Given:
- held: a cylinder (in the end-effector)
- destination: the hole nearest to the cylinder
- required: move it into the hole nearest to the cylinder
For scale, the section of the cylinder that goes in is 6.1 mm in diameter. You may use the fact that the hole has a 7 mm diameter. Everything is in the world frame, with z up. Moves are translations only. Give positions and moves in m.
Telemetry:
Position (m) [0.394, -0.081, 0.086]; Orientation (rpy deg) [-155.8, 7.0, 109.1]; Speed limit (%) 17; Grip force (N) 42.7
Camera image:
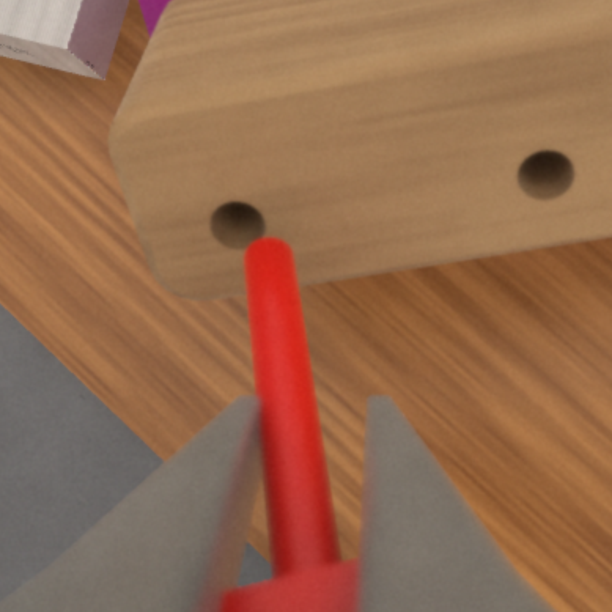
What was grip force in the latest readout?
42.7 N
